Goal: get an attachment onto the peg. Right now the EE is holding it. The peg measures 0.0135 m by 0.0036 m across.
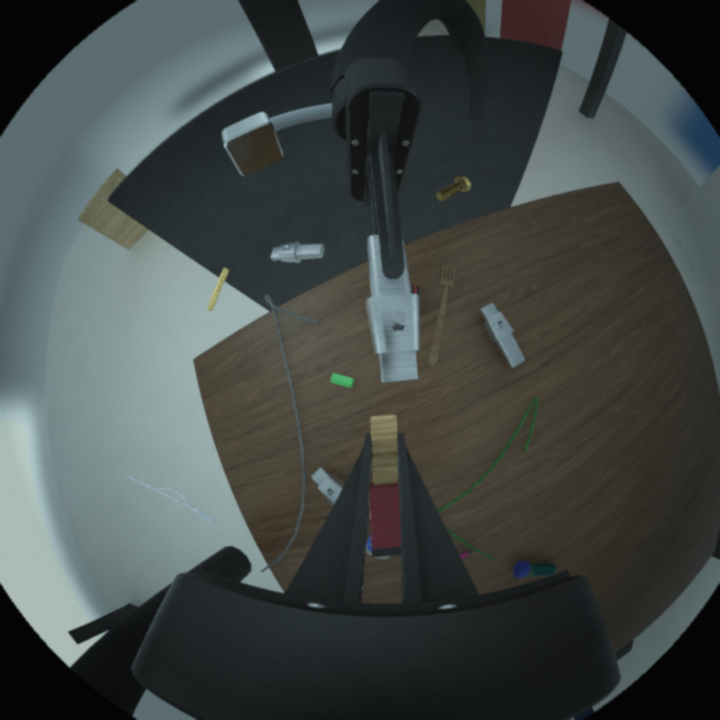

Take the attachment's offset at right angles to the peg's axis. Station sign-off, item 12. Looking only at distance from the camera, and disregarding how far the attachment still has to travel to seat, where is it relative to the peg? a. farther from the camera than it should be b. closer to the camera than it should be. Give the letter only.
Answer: a
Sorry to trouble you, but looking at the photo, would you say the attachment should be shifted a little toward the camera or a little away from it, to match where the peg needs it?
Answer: toward
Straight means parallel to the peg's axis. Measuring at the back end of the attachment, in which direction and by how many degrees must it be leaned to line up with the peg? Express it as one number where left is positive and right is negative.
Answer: -2°
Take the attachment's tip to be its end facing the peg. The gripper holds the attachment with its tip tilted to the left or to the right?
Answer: The tip is tilted to the right.
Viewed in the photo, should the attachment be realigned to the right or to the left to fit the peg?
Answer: Left
